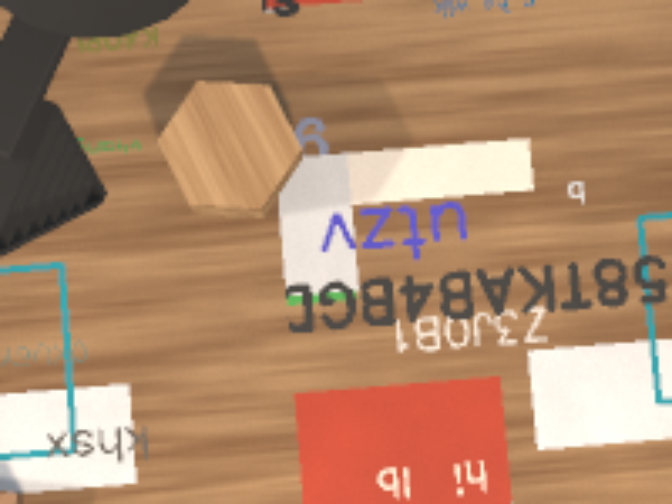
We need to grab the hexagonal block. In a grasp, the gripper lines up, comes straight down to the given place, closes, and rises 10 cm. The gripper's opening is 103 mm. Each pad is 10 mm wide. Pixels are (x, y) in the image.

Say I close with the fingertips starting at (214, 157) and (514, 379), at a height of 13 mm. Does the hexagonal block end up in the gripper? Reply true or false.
false
